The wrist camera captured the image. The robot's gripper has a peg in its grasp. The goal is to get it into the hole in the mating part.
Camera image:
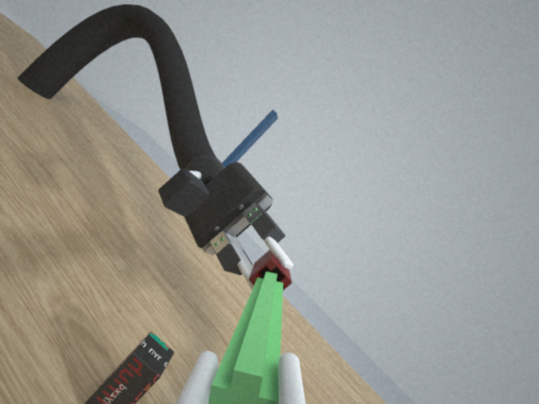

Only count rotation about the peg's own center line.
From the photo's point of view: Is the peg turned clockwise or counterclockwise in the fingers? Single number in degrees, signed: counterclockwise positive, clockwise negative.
-10

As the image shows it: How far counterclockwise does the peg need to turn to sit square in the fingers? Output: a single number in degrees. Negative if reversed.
10

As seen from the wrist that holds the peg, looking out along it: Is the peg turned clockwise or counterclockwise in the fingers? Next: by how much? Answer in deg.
10° clockwise
